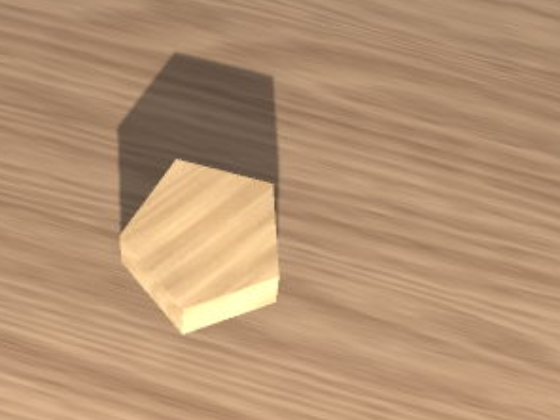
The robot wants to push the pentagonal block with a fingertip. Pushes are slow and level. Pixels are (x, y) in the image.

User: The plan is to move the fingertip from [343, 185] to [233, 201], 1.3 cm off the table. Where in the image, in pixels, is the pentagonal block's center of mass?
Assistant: [205, 245]

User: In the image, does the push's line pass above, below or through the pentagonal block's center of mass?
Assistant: Above it

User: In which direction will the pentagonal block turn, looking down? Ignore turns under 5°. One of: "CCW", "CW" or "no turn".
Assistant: CCW
